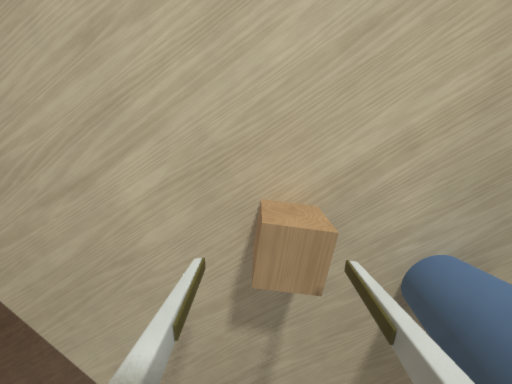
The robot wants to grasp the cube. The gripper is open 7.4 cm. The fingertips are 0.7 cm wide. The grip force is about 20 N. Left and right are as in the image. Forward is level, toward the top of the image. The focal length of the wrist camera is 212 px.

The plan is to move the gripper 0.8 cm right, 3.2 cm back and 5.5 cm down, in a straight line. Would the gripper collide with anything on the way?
No.

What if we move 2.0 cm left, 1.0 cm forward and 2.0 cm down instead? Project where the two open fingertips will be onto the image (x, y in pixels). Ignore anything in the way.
(180, 229) and (301, 231)

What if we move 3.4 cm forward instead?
(200, 201) and (352, 204)

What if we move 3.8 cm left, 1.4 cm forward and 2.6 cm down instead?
(154, 219) and (270, 221)

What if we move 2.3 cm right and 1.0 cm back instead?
(249, 279) and (385, 282)
